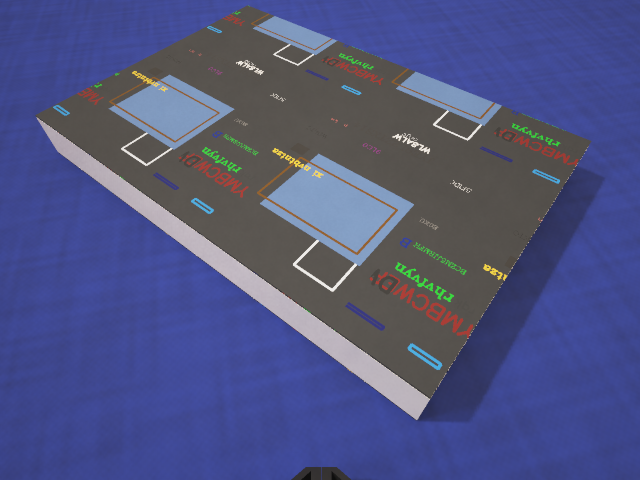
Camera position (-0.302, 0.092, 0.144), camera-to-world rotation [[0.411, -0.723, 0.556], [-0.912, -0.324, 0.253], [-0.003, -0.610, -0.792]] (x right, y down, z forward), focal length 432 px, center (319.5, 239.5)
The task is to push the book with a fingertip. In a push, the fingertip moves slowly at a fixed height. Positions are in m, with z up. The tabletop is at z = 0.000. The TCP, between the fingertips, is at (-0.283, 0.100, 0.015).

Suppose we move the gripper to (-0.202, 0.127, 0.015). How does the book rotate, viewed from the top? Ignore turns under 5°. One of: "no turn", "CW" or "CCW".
CCW

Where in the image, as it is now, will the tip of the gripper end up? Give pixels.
(343, 227)

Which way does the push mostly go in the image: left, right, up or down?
up

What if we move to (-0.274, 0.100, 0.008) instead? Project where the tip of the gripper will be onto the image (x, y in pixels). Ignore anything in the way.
(333, 447)
